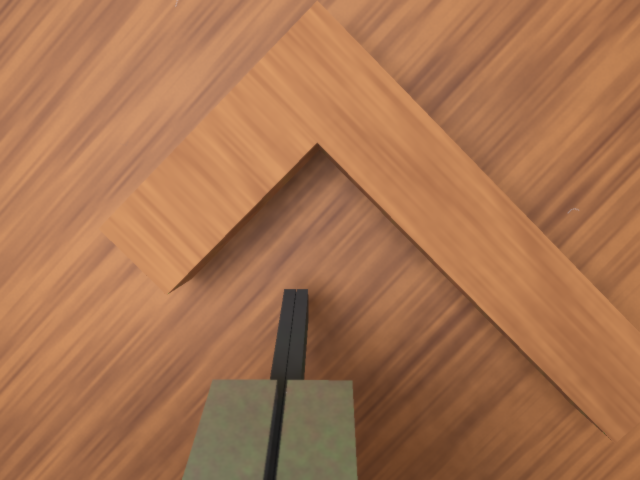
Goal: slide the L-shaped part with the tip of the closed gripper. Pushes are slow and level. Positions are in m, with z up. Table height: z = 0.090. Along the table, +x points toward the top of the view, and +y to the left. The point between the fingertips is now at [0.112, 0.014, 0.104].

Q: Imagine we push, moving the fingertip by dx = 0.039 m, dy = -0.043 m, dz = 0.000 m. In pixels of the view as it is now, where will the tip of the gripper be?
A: [447, 166]

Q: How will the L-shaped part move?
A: It slides along with almost no turn.

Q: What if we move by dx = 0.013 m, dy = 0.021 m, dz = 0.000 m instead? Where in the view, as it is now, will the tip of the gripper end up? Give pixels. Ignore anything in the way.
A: [225, 257]

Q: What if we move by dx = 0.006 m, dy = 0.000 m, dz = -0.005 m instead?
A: [297, 279]
